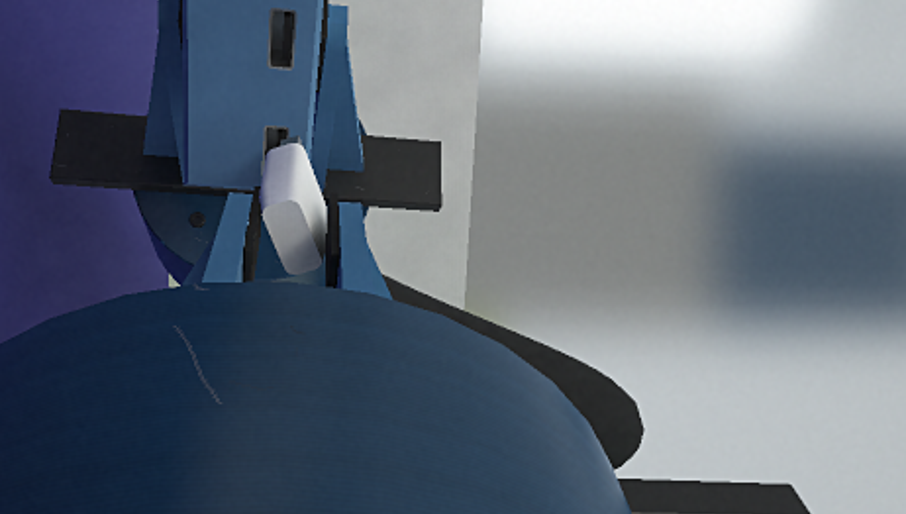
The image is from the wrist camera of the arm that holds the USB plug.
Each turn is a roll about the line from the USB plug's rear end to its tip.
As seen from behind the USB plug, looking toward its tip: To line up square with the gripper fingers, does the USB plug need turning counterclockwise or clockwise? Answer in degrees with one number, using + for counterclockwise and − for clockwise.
-23
